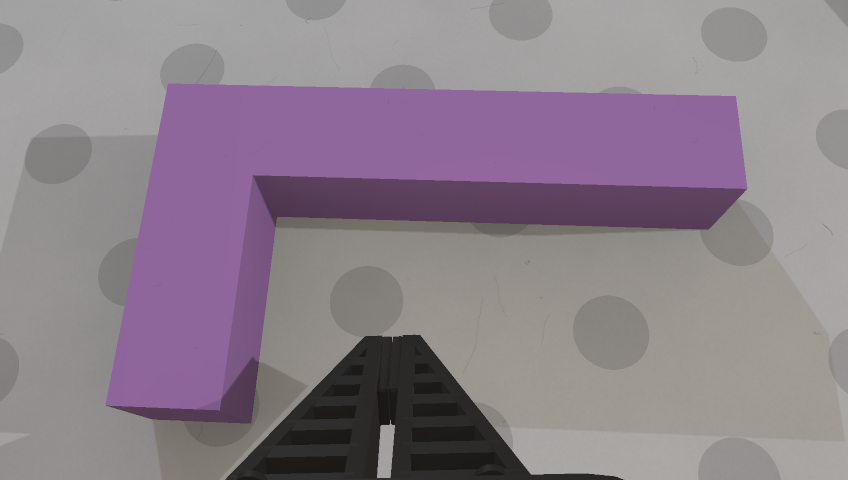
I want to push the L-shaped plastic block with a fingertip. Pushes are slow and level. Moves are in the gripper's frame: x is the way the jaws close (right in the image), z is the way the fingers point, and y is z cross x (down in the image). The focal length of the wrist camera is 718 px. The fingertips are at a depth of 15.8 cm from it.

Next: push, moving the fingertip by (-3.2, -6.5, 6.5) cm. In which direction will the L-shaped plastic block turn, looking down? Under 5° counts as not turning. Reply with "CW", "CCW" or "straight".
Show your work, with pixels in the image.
The push goes from (393, 352) to (270, 13).
In the image, it goes mostly up.
The center of mass is at (380, 196). Projected to the push's height, it's at (377, 186).
The push's line passes left of the center of mass.
Pushing up, left of the center of mass, turns it clockwise.
Answer: CW
